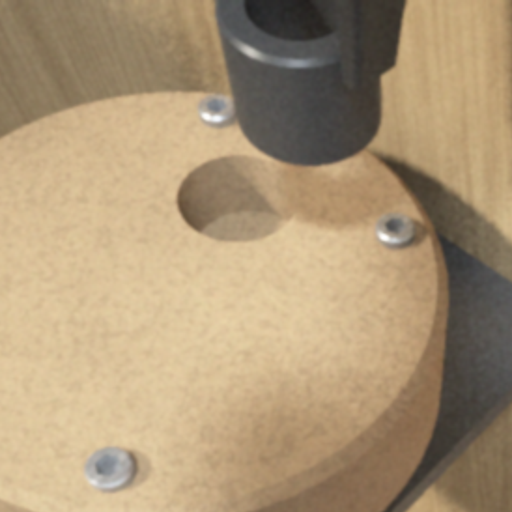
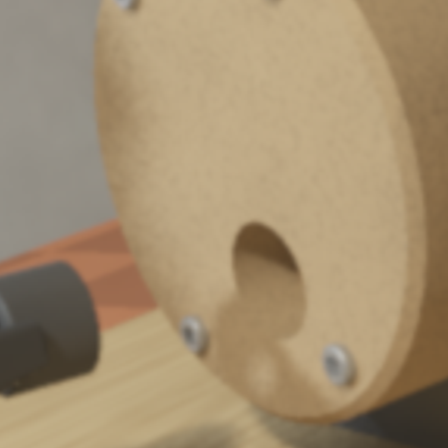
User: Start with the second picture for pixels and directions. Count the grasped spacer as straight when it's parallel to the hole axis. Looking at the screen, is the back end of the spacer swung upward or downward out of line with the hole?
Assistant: upward

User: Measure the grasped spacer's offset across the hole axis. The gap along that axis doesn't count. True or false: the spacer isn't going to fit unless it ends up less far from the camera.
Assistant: True

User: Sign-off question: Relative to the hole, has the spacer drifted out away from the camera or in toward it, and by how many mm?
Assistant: Out away from the camera, 19 mm

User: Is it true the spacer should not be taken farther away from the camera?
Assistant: Yes

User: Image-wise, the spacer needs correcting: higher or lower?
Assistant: Lower
